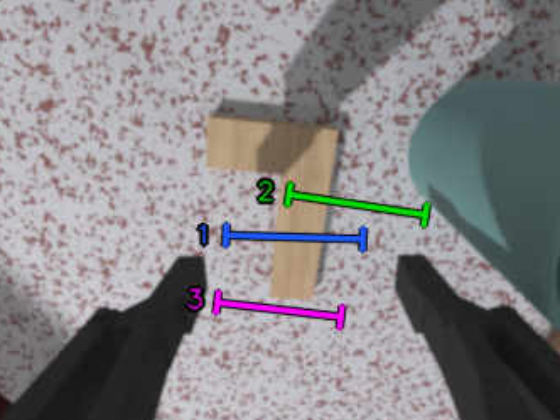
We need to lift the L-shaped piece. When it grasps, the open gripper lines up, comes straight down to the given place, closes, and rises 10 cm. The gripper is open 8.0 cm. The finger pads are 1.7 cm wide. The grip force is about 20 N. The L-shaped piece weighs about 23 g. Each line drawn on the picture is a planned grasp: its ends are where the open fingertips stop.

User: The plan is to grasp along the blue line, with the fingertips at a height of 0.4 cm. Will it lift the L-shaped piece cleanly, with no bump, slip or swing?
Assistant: Yes
